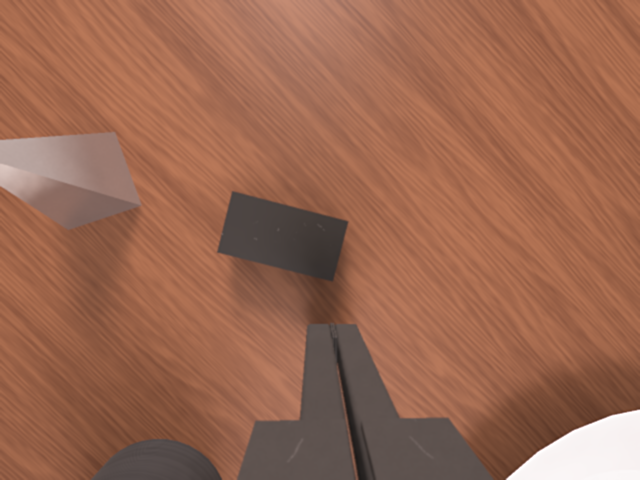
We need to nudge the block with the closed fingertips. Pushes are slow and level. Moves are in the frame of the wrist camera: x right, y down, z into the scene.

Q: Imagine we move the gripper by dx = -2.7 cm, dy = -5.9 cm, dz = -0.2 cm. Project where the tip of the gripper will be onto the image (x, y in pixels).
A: (283, 230)

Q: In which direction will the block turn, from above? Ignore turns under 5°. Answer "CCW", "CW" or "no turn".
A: CCW
